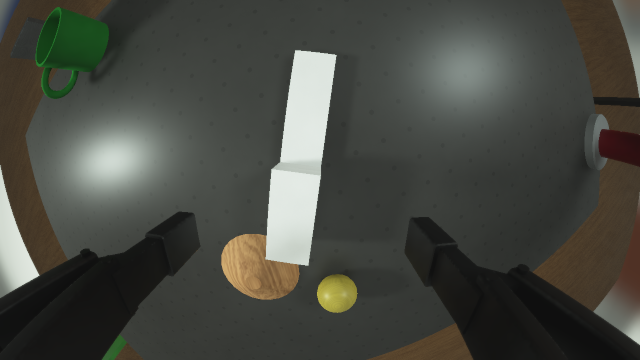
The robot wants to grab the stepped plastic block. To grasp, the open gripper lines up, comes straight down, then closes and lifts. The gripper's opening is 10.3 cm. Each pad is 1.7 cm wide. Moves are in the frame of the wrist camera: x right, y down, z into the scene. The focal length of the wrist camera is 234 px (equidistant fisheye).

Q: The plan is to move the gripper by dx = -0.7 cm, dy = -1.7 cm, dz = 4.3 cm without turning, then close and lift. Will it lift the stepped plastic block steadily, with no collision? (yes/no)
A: no
